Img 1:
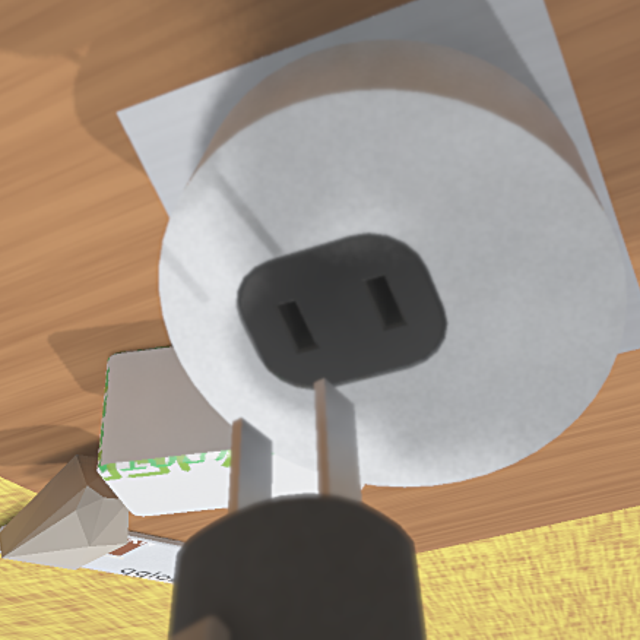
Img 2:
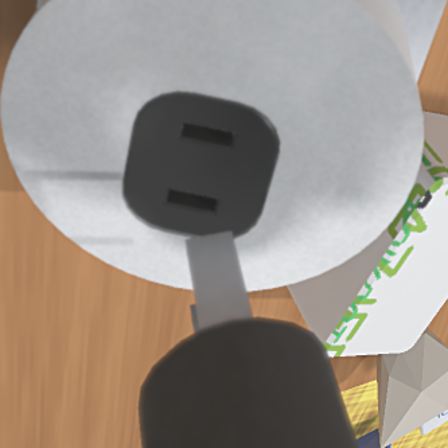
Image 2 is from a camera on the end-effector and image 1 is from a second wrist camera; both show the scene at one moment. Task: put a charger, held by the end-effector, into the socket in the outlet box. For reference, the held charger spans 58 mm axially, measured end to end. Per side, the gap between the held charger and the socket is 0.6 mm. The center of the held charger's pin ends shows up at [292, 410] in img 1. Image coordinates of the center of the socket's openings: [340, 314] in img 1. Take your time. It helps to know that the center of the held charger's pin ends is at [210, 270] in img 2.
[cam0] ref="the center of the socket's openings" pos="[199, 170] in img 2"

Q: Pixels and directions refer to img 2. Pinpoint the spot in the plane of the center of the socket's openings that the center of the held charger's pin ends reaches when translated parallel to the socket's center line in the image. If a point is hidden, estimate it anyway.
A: [218, 211]
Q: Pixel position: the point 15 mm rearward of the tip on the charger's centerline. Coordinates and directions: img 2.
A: [230, 367]
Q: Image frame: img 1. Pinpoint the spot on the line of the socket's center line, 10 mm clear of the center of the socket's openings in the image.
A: [333, 362]
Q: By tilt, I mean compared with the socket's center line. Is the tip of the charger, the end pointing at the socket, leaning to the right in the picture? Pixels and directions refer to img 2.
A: No
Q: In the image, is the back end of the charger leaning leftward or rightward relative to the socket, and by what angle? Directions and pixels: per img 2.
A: Rightward, 16°
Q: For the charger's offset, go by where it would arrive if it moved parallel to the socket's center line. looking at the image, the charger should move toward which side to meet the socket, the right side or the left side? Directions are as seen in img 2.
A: the left side
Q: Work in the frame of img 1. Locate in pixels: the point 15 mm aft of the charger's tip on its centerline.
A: [294, 527]
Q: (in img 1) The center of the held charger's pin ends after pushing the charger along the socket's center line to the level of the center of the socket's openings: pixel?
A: [303, 354]
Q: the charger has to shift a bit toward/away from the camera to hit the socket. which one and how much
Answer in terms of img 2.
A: toward, 7.4 mm
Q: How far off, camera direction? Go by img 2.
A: 7.4 mm too far from the camera.
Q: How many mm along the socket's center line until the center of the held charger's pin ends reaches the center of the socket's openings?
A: 11.4 mm
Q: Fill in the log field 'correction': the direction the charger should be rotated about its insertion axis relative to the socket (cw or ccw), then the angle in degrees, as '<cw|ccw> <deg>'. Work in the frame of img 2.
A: cw 13
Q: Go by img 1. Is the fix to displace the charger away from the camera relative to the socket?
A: No
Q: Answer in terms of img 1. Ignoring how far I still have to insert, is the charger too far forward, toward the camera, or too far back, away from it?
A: It's too far back.
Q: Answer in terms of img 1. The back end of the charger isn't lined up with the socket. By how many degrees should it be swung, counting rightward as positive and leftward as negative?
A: -10°
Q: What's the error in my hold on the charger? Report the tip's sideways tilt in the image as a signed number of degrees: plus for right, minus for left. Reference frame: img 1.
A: -10°
